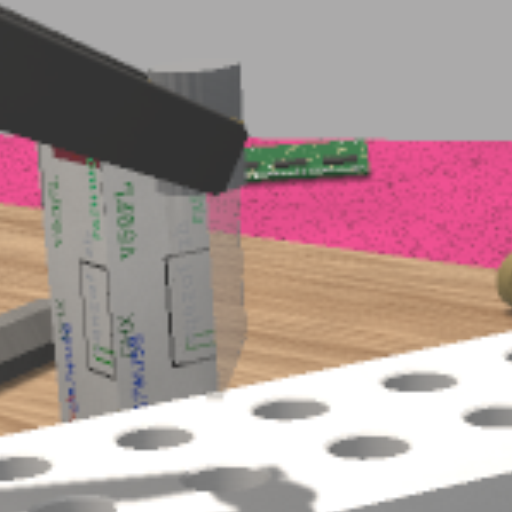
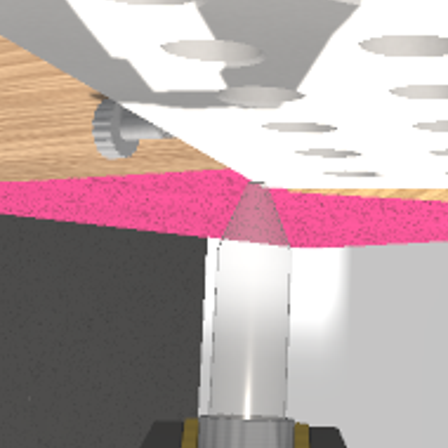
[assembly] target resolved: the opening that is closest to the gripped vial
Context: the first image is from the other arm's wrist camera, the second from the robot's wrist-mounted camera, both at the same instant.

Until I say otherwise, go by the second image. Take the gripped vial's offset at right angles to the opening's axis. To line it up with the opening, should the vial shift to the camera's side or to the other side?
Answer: the other side

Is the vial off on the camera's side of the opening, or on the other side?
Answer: the camera's side
